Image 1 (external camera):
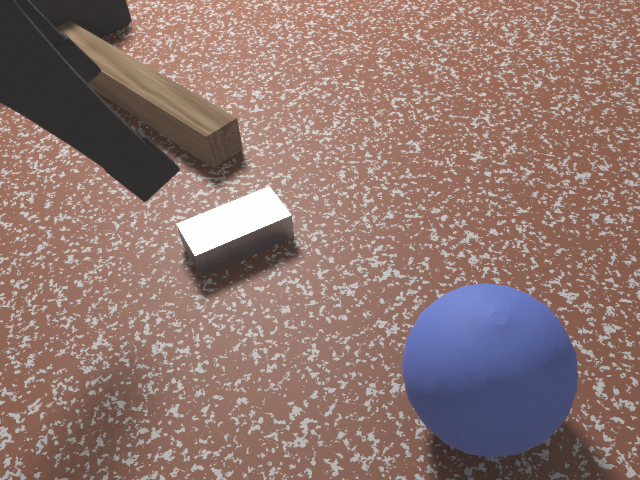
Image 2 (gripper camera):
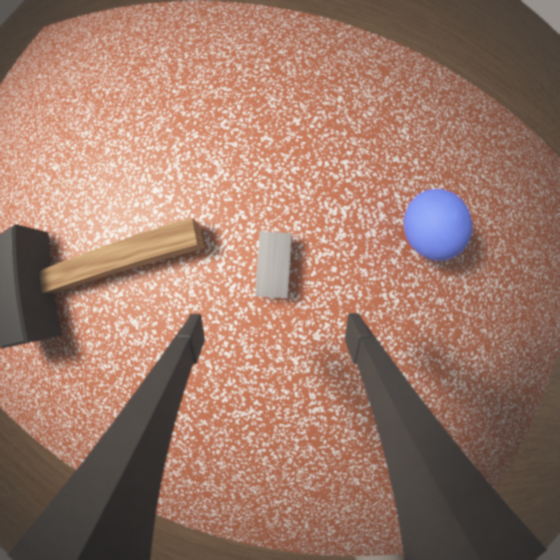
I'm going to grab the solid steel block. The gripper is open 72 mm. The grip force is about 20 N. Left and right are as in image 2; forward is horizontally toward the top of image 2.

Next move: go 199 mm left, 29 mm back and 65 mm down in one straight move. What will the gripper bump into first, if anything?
The mallet
